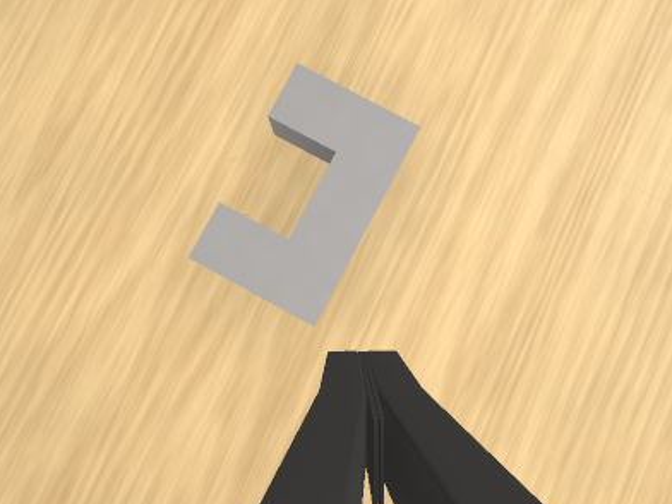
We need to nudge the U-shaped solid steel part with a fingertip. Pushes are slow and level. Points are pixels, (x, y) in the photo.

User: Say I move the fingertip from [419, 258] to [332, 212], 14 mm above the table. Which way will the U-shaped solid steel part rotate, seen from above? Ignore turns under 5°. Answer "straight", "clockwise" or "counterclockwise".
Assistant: straight
